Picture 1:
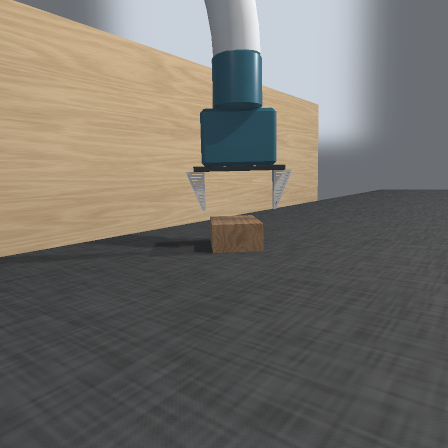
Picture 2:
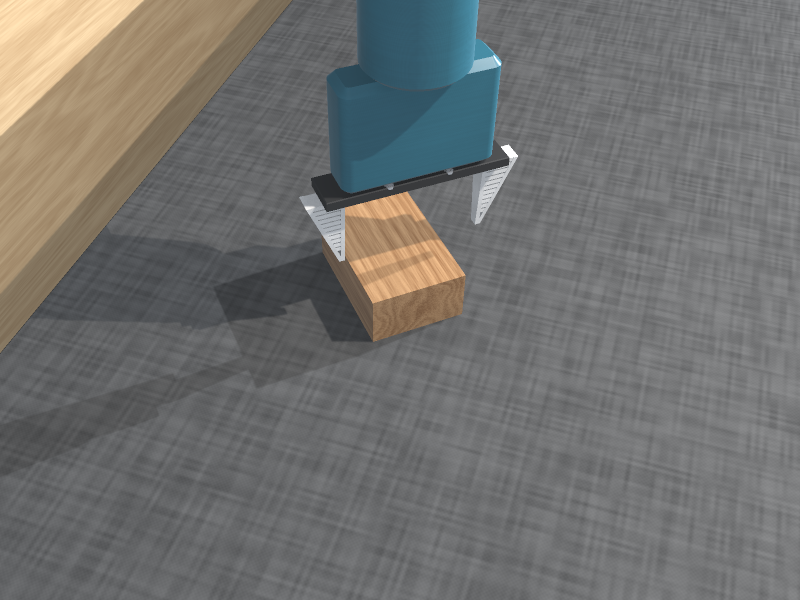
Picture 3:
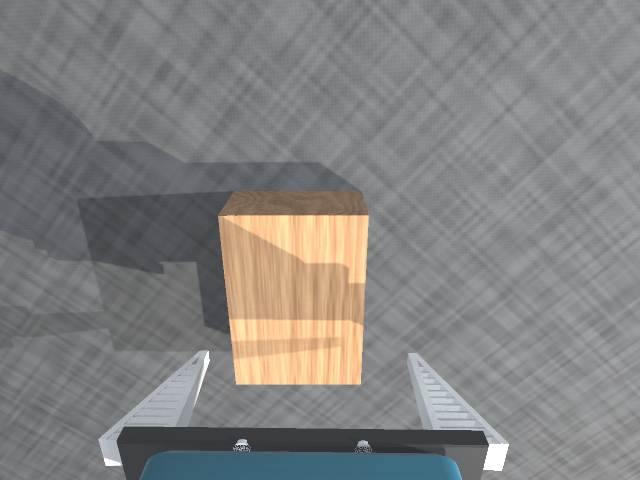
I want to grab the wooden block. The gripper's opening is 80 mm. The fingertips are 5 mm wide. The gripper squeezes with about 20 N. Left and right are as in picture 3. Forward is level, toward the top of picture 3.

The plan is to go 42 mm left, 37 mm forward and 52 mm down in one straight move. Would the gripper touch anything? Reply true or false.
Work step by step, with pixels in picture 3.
Path of the gripper's tip: (308, 356) to (222, 223)
Height above the table: 45 mm to -7 mm
After 31 mm, a finger hits the wooden block at (363, 314).
Answer: true
